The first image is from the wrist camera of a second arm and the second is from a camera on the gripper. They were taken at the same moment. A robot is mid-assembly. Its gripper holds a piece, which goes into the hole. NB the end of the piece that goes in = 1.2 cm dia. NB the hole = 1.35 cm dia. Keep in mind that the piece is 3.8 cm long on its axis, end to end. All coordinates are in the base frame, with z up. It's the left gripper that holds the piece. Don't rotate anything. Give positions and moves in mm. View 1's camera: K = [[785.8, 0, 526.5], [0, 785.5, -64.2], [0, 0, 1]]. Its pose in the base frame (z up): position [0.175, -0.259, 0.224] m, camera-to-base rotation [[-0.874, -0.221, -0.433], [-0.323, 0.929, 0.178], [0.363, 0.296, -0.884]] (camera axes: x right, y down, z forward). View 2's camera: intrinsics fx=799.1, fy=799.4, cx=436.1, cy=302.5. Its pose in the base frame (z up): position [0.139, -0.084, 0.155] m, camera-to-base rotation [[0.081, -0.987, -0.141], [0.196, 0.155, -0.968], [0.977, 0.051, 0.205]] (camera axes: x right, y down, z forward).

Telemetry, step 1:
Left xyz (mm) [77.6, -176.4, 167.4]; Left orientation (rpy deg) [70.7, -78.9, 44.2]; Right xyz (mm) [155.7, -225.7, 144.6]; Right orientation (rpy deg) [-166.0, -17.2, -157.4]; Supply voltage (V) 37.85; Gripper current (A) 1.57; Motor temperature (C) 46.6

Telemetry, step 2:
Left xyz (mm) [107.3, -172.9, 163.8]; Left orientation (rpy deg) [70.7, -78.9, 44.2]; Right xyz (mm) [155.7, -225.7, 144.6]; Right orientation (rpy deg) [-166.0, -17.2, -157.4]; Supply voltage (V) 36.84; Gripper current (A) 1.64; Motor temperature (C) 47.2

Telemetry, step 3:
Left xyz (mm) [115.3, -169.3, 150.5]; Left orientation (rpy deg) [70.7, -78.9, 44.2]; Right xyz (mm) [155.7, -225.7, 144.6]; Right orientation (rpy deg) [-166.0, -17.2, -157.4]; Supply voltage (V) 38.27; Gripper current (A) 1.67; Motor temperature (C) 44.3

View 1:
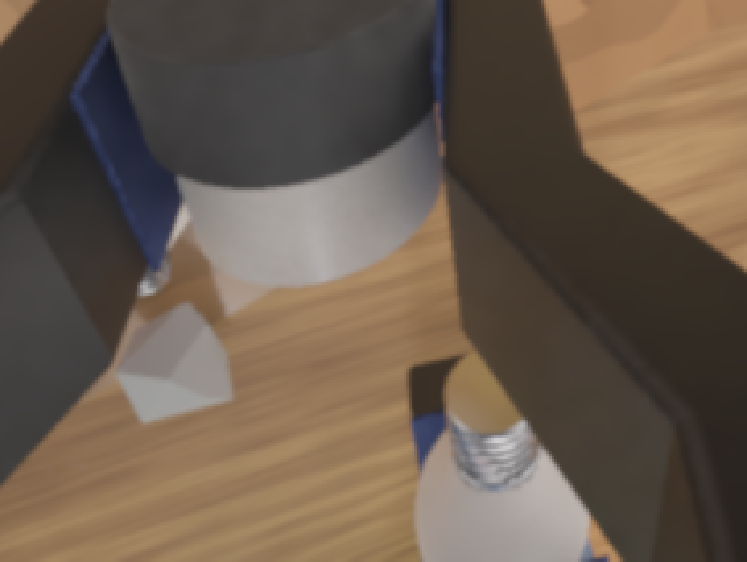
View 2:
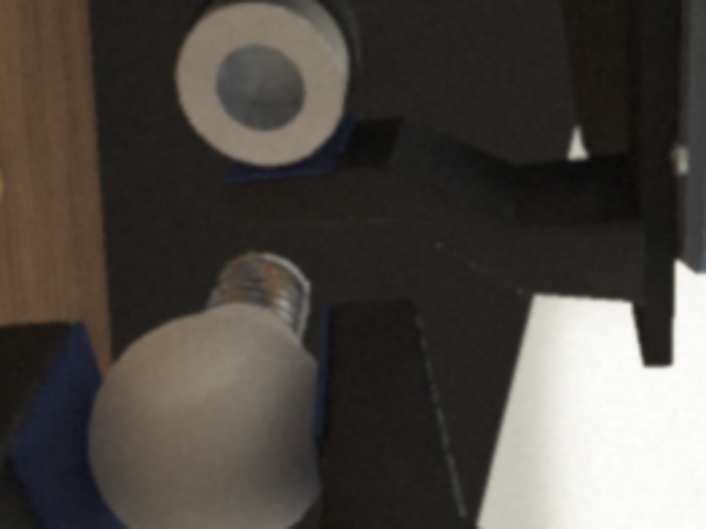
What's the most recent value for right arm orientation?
[-166.0, -17.2, -157.4]

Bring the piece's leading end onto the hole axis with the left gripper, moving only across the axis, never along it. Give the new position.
[128.7, -163.6, 144.9]

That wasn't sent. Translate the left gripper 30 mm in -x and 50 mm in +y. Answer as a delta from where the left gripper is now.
[-30.0, 50.0, 0.0]
